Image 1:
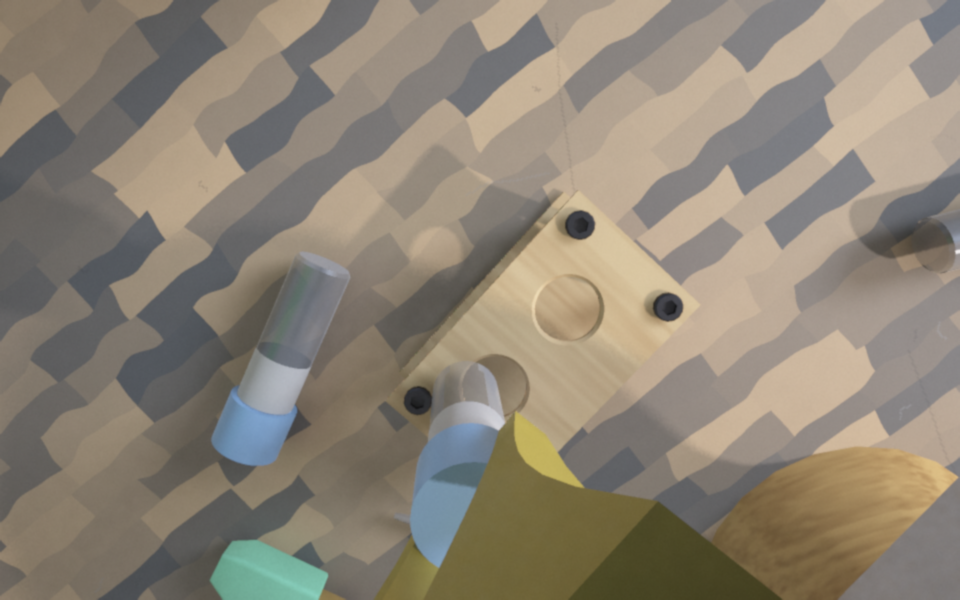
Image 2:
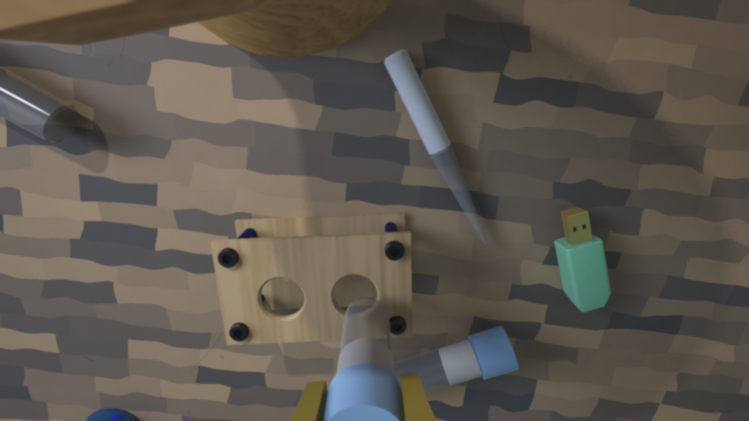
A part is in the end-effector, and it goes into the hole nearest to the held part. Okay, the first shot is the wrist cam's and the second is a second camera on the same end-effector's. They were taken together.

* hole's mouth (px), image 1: (494,388)
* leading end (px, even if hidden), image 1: (465,390)
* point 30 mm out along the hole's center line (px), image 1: (497,436)
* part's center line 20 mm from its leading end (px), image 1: (467,424)
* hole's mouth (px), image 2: (355,296)
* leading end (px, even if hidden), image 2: (367,316)
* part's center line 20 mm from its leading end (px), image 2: (366,349)
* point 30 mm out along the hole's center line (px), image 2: (351,347)
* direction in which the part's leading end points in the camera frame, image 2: [-0.01, -0.21, 0.98]
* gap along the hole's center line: 4.4 mm
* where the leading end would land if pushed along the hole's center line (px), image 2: (367,309)
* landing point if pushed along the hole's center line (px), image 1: (465,385)

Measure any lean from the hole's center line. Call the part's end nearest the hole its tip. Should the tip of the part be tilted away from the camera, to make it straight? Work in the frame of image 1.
Yes

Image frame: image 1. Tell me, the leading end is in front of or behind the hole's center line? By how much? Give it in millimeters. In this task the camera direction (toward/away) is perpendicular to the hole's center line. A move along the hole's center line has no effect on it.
in front, 0.8 mm

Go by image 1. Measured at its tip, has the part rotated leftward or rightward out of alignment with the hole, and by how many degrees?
Leftward, 2°

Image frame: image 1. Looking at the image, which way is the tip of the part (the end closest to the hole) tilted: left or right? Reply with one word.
left

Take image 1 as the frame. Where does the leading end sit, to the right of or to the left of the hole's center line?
left
